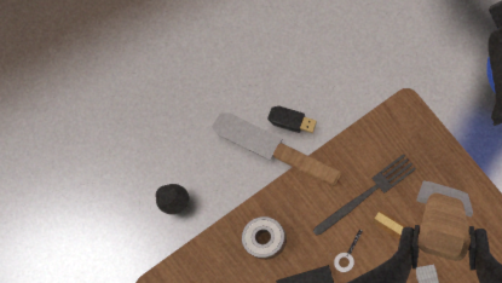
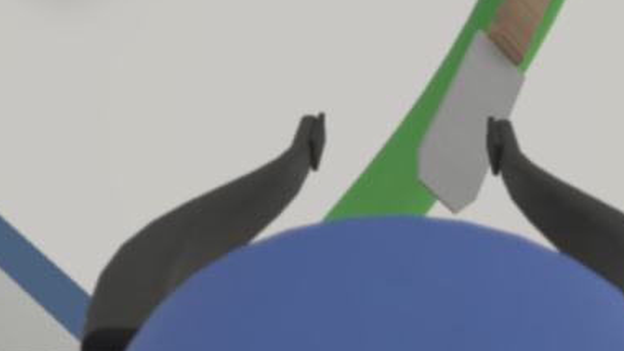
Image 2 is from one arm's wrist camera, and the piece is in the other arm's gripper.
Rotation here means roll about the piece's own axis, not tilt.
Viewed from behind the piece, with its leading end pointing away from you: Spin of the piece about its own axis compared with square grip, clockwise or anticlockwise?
Clockwise
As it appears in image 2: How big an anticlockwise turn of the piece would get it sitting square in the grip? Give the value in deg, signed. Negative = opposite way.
-15
